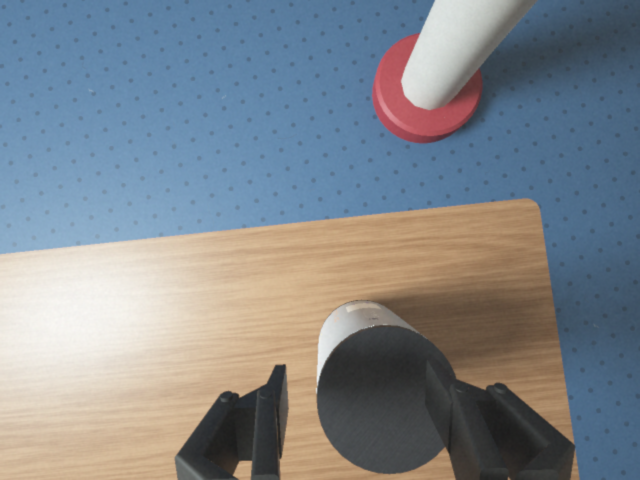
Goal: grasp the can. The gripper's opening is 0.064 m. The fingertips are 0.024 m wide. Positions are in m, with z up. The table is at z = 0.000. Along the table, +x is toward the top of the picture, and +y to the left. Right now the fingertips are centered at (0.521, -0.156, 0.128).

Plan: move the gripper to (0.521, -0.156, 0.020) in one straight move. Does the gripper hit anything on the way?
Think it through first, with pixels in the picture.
Path of the gripper's tip: (356, 385) to (342, 331)
Height above the table: 0.128 m to 0.020 m
After 0.015 m, a finger hits the can at (416, 392).
Answer: Yes

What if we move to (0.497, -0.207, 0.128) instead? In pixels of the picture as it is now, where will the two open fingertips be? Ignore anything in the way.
(399, 440) and (539, 436)

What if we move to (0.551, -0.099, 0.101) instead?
(190, 311) and (306, 307)

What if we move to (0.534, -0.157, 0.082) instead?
(297, 334) and (402, 331)

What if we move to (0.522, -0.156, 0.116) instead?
(290, 374) and (418, 370)

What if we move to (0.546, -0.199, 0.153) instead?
(392, 346) and (557, 340)

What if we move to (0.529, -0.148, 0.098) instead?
(278, 350) and (393, 346)

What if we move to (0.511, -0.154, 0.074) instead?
(294, 368) and (396, 365)

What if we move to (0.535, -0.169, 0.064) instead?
(317, 326) and (414, 323)
